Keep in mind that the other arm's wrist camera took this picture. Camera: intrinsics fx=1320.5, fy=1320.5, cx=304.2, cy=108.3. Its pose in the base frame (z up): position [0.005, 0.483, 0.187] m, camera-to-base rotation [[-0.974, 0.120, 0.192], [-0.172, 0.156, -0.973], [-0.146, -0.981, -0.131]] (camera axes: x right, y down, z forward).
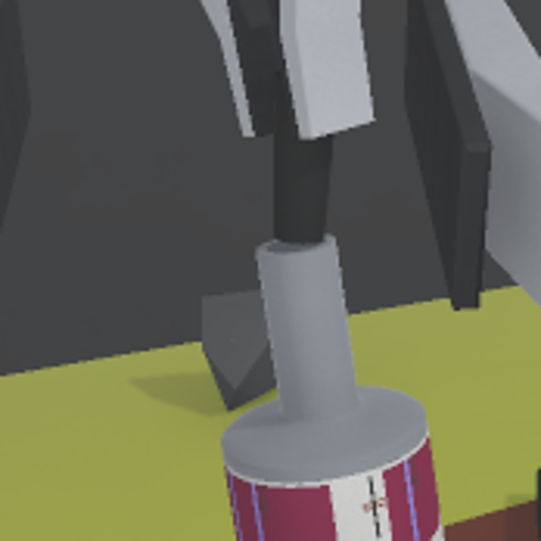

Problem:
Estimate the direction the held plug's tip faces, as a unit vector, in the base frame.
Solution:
[0.20, -0.05, -0.98]
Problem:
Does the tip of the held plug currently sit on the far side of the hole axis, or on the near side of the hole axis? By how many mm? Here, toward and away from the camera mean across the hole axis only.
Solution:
Can't tell exactly from this view: probably between 6 mm to the near side and 7 mm to the far side. I'd look again from closer, or from another side.
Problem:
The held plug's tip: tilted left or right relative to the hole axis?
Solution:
left
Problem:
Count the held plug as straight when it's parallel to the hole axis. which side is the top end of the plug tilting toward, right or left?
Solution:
right
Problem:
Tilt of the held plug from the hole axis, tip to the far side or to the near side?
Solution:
far side
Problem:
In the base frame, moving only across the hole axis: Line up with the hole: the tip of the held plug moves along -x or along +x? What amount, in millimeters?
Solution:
+x, 1 mm
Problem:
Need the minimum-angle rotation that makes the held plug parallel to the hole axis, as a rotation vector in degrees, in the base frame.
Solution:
[3, 11, 0]
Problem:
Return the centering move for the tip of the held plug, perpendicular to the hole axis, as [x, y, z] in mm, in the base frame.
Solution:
[0.8, 1.3, 0.0]
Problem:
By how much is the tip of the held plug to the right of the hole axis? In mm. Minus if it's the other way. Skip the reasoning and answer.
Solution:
1
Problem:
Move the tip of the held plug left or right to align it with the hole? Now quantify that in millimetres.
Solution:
left, 1 mm
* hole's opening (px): (295, 244)
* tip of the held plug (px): (299, 236)
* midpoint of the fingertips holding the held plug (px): (307, 129)
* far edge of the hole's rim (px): (294, 237)
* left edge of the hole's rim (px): (265, 249)
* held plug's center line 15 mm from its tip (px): (302, 169)
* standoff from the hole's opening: 1 mm
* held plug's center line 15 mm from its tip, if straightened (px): (289, 169)
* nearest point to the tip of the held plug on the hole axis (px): (294, 238)
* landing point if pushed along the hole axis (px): (300, 242)
